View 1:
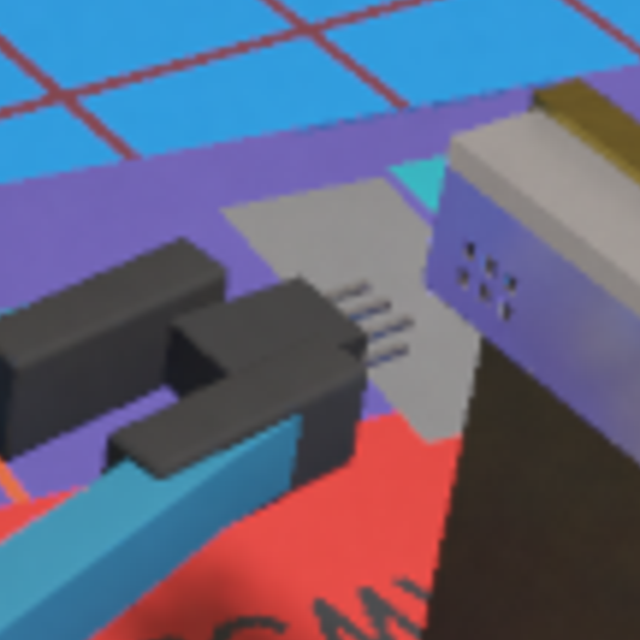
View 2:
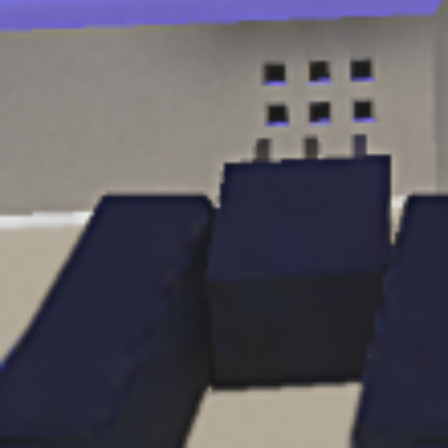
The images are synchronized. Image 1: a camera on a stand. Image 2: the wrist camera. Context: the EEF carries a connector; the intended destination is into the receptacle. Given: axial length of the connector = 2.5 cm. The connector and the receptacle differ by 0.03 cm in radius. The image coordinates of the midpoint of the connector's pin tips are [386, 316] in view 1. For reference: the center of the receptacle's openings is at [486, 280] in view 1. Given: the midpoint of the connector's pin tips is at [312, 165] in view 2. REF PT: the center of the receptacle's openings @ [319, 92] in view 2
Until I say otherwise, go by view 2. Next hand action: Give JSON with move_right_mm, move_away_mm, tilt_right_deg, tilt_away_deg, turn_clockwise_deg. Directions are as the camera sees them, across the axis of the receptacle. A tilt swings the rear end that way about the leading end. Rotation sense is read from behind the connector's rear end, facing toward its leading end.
{"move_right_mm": 0.2, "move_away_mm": 0.0, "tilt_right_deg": 0, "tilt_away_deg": 0, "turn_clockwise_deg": 0}

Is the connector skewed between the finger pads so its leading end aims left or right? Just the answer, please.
Left

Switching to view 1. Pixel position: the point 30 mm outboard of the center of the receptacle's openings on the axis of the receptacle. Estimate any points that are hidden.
[265, 357]

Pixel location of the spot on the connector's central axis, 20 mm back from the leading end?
[234, 369]

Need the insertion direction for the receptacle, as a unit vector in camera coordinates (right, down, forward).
[0.74, -0.18, 0.65]

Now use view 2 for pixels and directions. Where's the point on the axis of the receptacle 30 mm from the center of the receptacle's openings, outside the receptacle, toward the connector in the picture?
[307, 267]

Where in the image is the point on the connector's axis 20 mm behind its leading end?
[303, 296]

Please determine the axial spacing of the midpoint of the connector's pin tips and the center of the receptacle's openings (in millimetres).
14.1 mm

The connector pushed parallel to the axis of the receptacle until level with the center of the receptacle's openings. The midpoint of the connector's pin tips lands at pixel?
[317, 92]

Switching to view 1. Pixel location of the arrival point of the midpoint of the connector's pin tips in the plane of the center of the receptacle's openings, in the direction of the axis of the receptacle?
[487, 281]
